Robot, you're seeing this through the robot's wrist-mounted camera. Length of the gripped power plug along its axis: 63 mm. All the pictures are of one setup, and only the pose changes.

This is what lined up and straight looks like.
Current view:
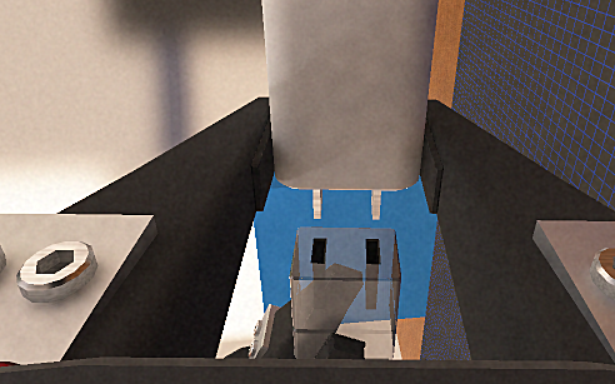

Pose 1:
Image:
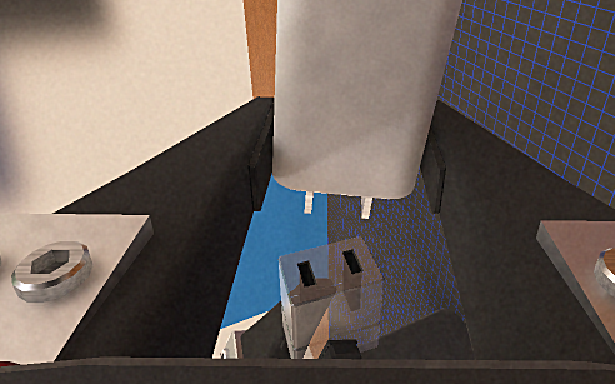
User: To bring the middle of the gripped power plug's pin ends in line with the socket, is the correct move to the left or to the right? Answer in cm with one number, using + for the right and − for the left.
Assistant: -0.14
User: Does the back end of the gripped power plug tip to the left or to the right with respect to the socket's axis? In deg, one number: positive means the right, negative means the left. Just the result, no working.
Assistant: 5
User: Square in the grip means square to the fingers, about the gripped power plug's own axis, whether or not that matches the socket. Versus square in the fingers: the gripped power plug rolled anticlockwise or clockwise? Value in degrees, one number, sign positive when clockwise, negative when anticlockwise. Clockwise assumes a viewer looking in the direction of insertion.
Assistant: 0
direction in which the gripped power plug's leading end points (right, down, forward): [-0.12, 0.85, 0.51]
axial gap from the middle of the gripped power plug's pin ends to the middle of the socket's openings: 2.45 cm

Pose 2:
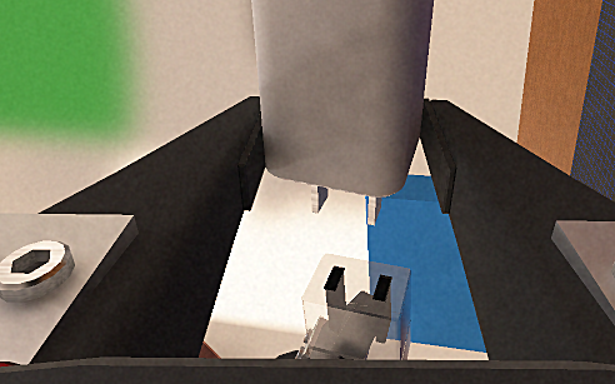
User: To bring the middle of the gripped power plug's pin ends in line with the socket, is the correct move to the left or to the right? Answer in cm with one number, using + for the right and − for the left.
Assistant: 0.17
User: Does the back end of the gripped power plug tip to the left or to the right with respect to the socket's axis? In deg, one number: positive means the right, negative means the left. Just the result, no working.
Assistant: 4
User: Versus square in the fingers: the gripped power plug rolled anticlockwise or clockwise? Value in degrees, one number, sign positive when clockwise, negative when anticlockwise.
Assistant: 17
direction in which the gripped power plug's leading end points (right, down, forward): [-0.02, 0.90, 0.45]
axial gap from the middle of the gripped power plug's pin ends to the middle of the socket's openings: 2.45 cm
